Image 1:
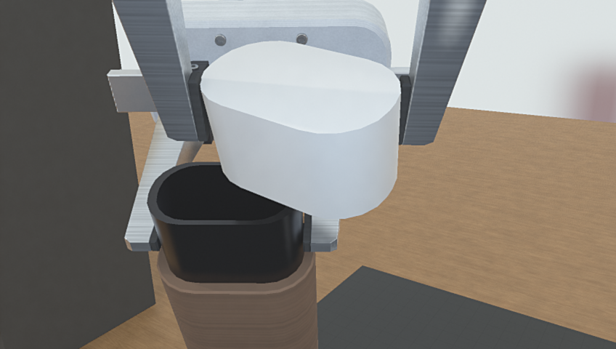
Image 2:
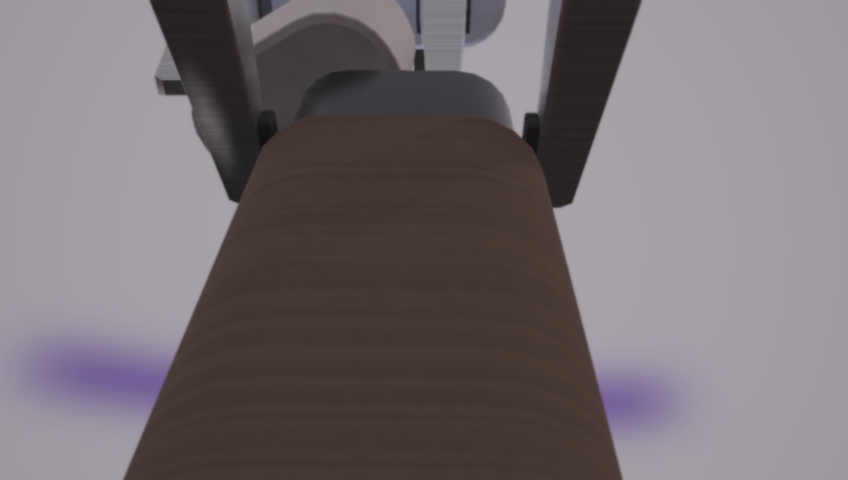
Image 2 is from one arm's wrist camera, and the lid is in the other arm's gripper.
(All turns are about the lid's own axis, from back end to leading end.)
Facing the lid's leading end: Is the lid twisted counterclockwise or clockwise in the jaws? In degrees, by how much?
Counterclockwise, 30 degrees
